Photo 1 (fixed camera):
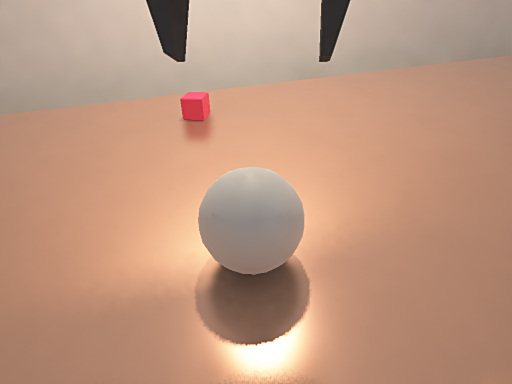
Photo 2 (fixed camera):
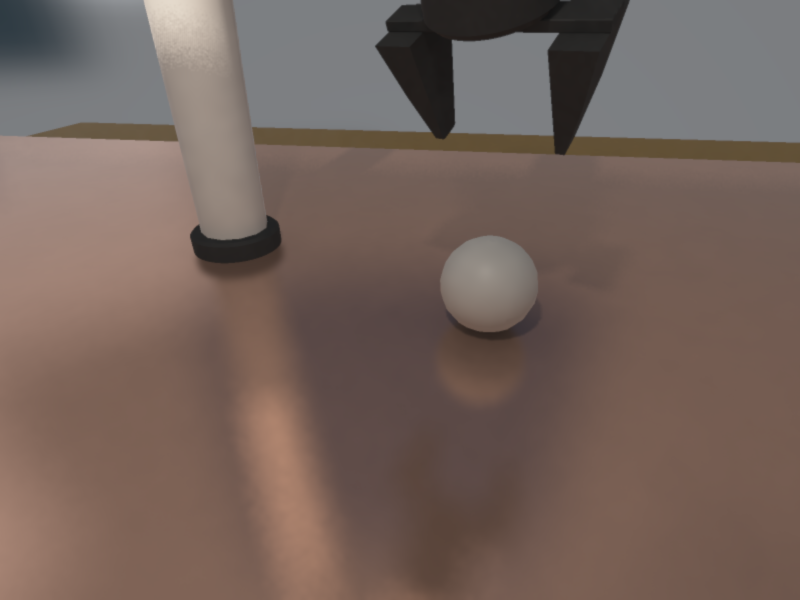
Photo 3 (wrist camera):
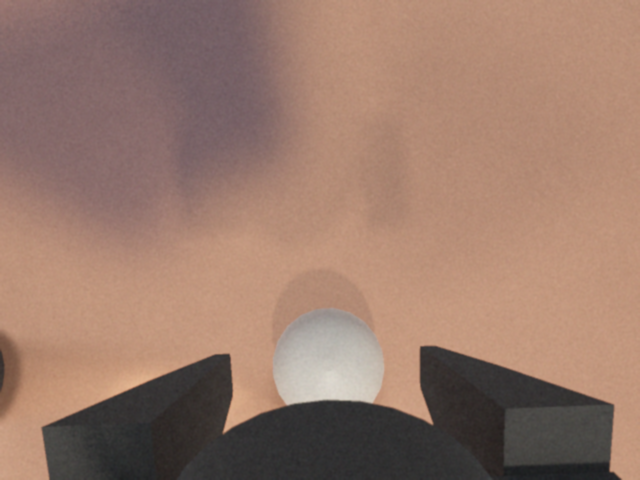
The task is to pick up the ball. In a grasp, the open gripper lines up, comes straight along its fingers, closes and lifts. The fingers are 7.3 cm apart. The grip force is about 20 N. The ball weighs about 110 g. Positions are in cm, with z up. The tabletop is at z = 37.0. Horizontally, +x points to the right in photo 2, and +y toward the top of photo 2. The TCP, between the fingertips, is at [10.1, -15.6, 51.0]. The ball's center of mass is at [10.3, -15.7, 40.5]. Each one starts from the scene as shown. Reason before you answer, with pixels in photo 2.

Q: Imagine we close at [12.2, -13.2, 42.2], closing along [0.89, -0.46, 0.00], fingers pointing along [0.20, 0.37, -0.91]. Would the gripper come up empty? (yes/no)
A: Open fingertips: [465, 240] and [557, 258]
Their height above the table: 5.2 cm
Way in: clear.
The fingers overlap it by 2.2 cm from their tips.
They meet a corner or a slope.
That's too steep for friction to hold.
Answer: yes

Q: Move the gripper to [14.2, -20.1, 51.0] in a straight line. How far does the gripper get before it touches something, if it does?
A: Path of the gripper's tip: [501, 139] to [593, 156]
Height above the table: 14.0 cm to 14.0 cm
Nothing is in the way.
Answer: All the way

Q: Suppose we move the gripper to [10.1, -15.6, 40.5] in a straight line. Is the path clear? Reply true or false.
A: Path of the gripper's tip: [501, 139] to [485, 284]
Height above the table: 14.0 cm to 3.5 cm
After 9.7 cm, a finger hits the ball at [532, 294].
Answer: false

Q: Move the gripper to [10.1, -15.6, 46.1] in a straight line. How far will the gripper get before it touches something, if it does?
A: Path of the gripper's tip: [501, 139] to [493, 212]
Height above the table: 14.0 cm to 9.1 cm
Nothing is in the way.
Answer: All the way

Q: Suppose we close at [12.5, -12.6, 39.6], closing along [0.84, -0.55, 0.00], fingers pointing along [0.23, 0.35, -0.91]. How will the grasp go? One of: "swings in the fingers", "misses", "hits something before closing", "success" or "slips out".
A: Open fingertips: [466, 264] and [551, 287]
Their height above the table: 2.6 cm
Way in: clear.
The fingers overlap it by 5.3 cm from their tips.
Width at the pads: 6.3 cm
Once gripped, the pads press on it about 20° from head-on.
Weight: about 110 g
Center of mass: [488, 284]
The pads can hold that.
Answer: success
